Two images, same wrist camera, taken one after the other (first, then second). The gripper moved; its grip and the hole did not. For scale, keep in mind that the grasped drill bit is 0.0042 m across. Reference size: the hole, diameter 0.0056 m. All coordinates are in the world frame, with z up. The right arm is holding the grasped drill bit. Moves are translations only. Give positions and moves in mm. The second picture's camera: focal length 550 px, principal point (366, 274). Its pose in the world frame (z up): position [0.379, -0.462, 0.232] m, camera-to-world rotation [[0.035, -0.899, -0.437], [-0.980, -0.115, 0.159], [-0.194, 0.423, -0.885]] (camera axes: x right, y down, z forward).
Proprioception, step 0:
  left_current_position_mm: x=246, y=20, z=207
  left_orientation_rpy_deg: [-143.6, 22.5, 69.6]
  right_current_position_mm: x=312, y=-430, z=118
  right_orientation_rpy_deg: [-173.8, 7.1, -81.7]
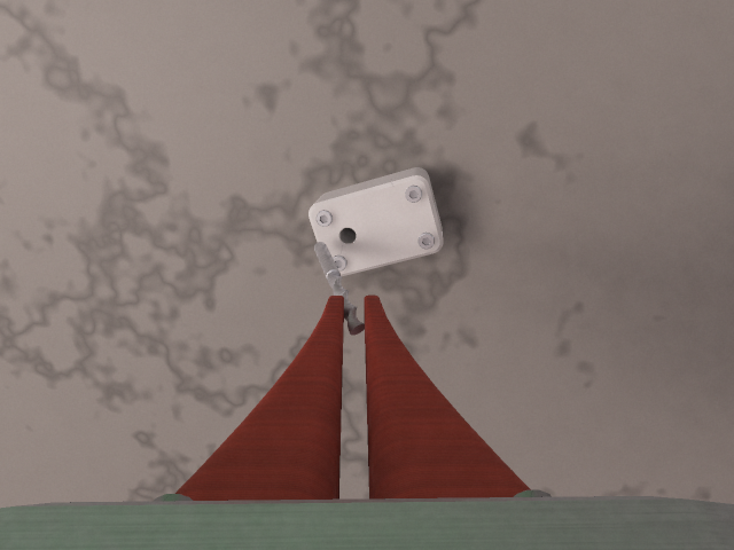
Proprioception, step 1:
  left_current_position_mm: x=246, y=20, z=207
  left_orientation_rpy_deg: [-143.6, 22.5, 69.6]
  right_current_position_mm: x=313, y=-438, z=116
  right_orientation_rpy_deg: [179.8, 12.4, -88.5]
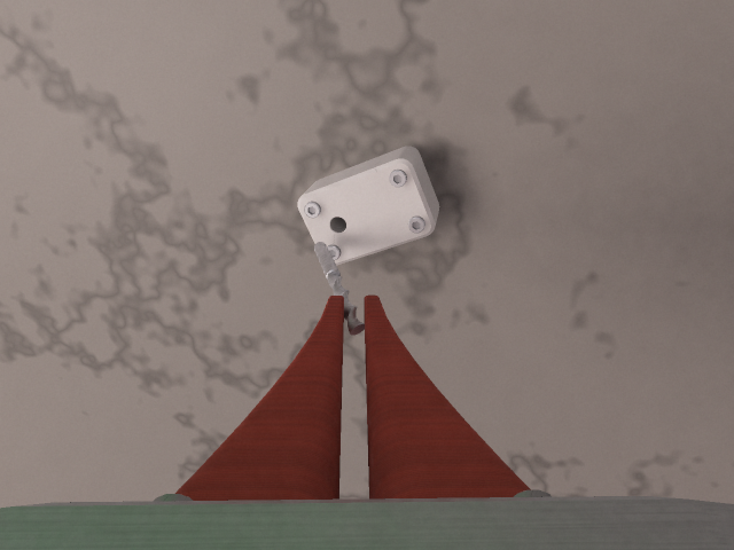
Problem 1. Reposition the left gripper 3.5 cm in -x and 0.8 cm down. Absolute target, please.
x=211, y=20, z=199
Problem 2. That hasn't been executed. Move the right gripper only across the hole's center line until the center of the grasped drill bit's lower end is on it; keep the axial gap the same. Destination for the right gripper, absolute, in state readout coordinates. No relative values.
x=319, y=-443, z=116
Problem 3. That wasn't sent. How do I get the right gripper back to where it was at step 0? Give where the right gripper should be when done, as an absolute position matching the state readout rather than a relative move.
x=312, y=-430, z=118
